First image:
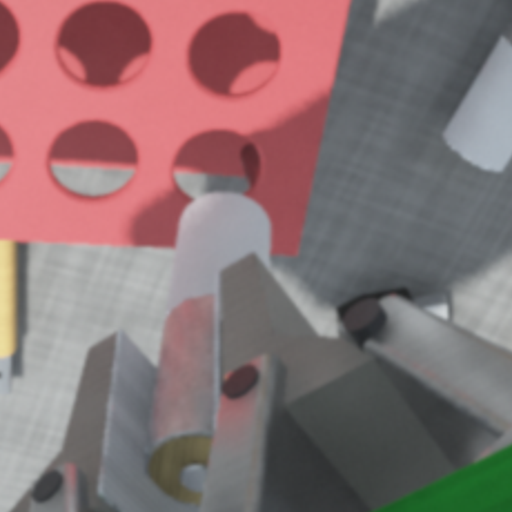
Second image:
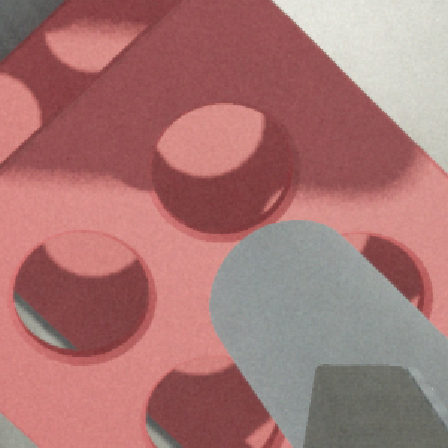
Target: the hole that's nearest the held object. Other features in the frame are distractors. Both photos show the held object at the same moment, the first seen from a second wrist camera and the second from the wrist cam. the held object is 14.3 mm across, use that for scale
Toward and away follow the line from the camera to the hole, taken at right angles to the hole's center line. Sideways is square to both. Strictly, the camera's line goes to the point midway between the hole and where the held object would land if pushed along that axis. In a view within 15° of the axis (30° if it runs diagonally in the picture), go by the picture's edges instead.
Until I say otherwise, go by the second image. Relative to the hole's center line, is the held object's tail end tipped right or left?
Right

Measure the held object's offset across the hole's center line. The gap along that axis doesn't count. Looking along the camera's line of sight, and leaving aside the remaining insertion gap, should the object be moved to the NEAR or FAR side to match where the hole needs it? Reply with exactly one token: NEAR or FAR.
NEAR

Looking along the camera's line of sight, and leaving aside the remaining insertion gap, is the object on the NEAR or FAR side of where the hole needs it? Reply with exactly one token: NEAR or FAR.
FAR

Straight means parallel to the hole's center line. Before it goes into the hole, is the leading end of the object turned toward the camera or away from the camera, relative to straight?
toward

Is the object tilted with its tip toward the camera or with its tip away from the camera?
It's tilted 7° with its tip toward the camera.
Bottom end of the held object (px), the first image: (225, 227)
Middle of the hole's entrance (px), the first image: (218, 170)
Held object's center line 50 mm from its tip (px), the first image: (200, 472)
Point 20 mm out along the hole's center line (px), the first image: (230, 230)
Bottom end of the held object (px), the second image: (283, 290)
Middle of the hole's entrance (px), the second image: (223, 172)
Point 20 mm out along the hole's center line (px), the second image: (279, 274)
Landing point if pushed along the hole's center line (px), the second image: (224, 183)
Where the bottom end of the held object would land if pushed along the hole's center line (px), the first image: (212, 165)
